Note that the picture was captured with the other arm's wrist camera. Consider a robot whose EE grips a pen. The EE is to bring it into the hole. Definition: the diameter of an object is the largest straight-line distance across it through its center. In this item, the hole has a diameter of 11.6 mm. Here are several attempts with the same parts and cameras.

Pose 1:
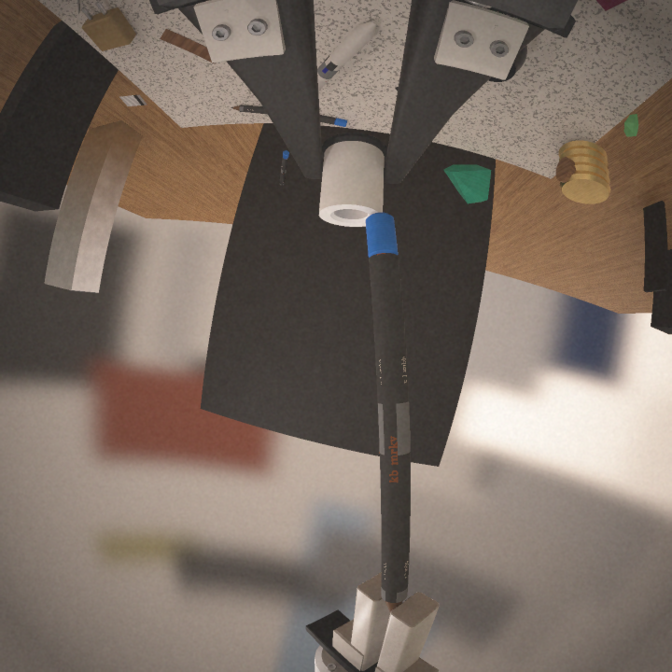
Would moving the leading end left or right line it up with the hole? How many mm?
left, 10 mm
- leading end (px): [379, 217]

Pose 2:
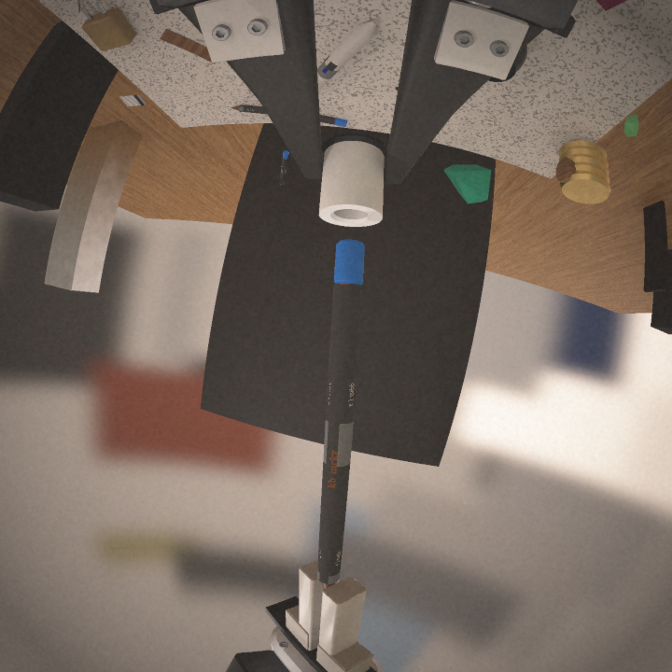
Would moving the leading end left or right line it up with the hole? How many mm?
left, 1 mm
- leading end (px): [350, 242]

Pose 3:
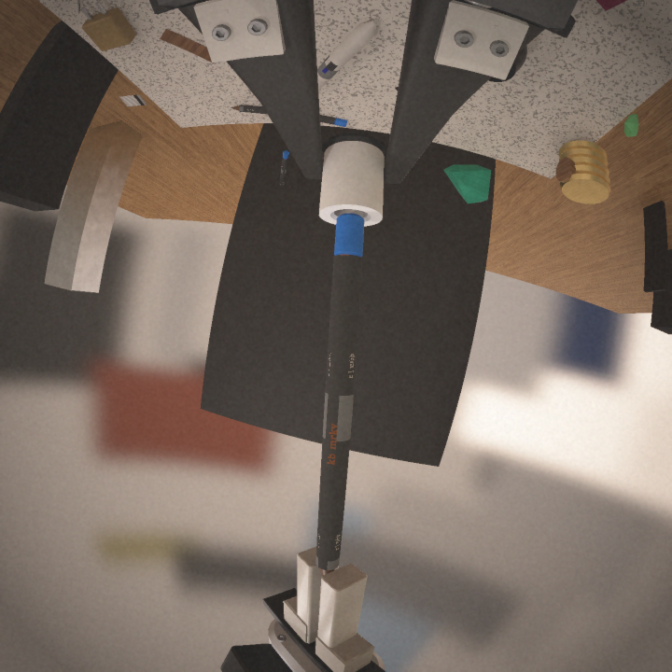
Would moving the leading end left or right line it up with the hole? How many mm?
0 mm
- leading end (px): [350, 217]

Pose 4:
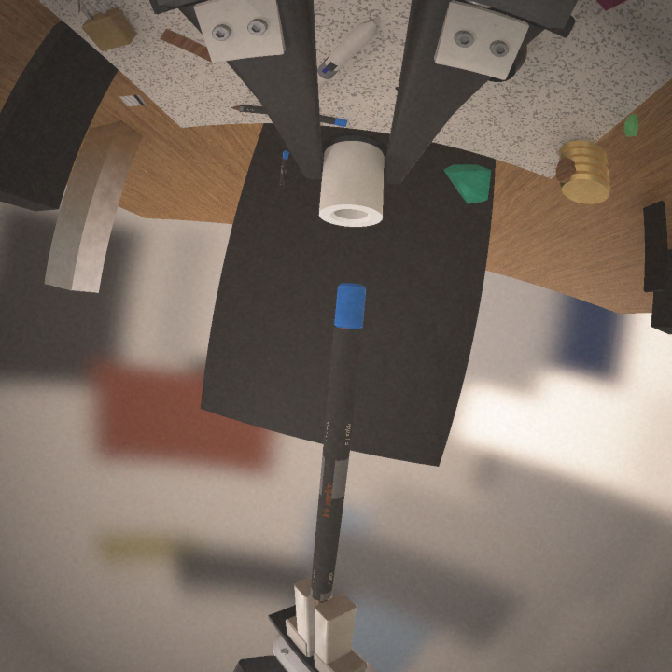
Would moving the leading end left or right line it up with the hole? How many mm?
left, 2 mm
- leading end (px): [352, 284]
